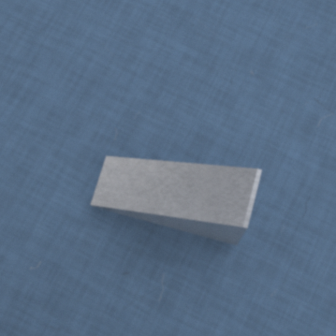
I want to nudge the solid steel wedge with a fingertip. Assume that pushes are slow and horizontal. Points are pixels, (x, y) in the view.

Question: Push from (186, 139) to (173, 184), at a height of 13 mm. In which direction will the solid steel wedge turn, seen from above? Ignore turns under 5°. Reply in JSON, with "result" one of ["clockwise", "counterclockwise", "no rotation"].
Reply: {"result": "counterclockwise"}
